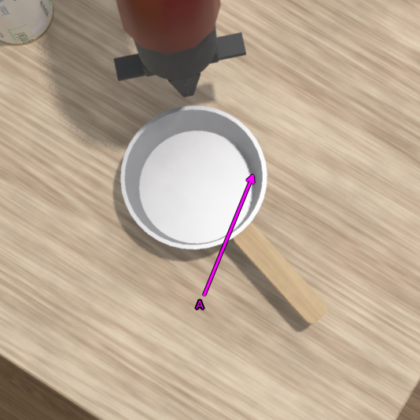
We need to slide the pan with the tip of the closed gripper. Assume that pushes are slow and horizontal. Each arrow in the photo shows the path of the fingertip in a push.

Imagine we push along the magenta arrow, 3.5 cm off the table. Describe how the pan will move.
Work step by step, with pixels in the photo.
The push goes from (204, 294) to (252, 175).
In the photo, it goes mostly up.
The center of mass is at (201, 189). Projected to the push's height, it's at (200, 185).
The push's line passes right of the center of mass.
Pushing up, right of the center of mass, turns it counterclockwise.
Answer: It slides, and turns counterclockwise by about 40° (seen from above).
